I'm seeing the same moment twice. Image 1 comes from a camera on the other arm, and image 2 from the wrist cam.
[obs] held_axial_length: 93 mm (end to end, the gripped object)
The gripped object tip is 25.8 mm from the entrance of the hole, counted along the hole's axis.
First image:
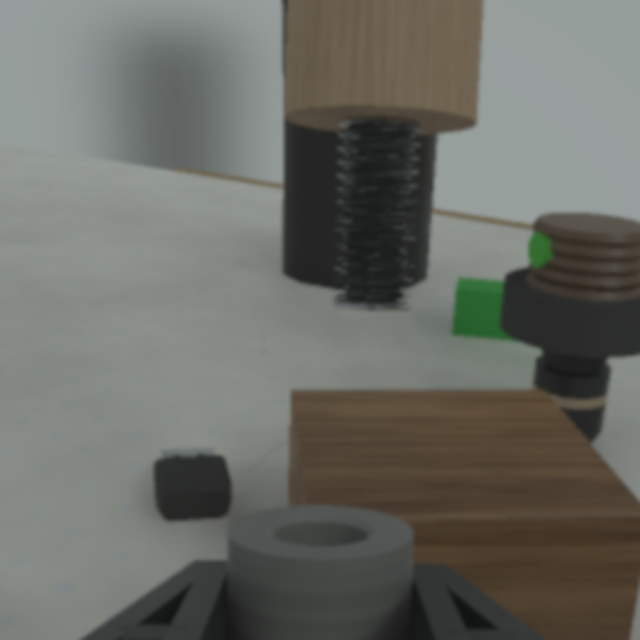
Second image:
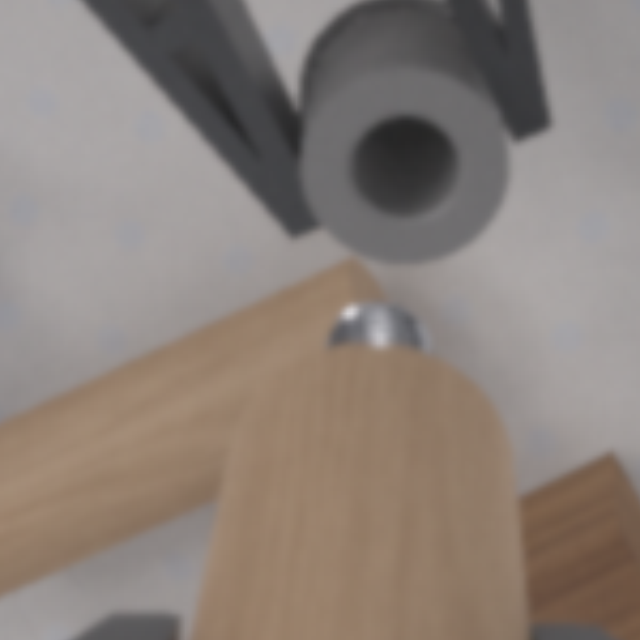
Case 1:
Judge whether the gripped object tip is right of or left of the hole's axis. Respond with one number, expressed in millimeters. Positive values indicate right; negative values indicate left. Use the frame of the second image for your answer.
-3

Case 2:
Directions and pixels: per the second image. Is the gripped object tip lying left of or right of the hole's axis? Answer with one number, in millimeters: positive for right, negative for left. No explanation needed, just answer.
-3

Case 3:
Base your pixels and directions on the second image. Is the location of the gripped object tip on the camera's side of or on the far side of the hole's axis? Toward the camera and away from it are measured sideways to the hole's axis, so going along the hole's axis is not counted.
far side

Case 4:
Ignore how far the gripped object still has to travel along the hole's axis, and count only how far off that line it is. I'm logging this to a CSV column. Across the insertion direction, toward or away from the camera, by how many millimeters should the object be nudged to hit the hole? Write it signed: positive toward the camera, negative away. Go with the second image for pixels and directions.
8

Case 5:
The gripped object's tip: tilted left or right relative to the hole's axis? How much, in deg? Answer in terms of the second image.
1.4 deg right

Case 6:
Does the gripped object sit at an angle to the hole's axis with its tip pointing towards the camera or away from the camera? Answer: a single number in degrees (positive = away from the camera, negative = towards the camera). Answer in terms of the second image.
+0.1

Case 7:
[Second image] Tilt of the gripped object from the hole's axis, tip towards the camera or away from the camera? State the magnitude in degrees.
0.1 deg away
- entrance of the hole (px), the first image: x=320, y=529
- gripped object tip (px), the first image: x=371, y=308
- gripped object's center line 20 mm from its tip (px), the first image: x=379, y=139
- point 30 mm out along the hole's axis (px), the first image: x=324, y=273
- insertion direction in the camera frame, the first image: [-0.02, 0.99, 0.11]
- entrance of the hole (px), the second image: x=405, y=169
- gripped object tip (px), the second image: x=379, y=347
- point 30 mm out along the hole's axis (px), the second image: x=409, y=288
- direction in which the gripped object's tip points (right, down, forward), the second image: [0.03, -0.39, 0.92]
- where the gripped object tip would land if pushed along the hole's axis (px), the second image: x=379, y=239
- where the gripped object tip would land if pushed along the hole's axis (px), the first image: x=367, y=516

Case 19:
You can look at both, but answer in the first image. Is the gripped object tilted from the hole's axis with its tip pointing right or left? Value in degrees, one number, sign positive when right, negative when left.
-1.3
